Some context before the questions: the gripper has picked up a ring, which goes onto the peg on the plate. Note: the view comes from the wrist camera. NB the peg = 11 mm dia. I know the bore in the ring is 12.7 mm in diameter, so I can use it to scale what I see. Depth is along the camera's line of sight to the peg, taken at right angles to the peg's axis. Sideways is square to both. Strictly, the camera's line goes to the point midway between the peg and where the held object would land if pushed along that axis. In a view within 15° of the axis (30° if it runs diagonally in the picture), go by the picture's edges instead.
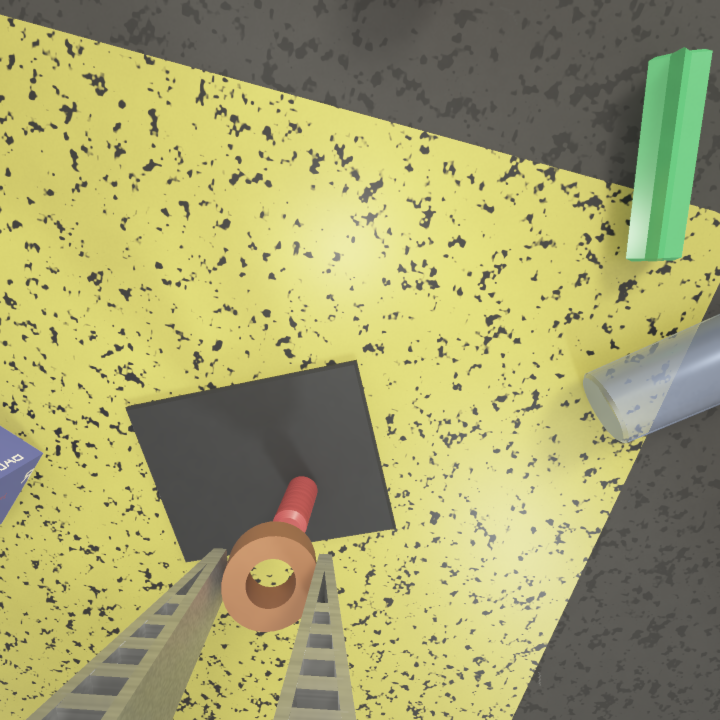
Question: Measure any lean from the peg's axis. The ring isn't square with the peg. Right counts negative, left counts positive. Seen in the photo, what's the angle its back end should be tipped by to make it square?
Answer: 7°
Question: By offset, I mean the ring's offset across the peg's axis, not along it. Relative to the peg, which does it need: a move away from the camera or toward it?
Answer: toward
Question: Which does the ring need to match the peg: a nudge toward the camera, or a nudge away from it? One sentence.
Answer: It needs a nudge toward the camera.
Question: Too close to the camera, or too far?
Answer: Too far.
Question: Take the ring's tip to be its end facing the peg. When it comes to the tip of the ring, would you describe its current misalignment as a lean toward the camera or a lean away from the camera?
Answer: Away
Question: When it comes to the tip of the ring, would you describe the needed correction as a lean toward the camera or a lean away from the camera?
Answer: Toward
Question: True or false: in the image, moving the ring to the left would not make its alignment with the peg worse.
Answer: False
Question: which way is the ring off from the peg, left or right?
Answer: left
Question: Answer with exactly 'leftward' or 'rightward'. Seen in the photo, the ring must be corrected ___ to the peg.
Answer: rightward
